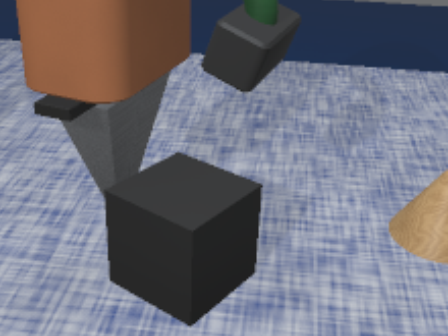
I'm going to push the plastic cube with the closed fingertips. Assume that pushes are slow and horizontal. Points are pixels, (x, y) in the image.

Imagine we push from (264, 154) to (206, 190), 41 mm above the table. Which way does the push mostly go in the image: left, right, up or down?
left

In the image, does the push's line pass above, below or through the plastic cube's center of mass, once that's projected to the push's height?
Through it

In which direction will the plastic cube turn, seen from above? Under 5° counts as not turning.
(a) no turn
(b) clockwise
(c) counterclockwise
a
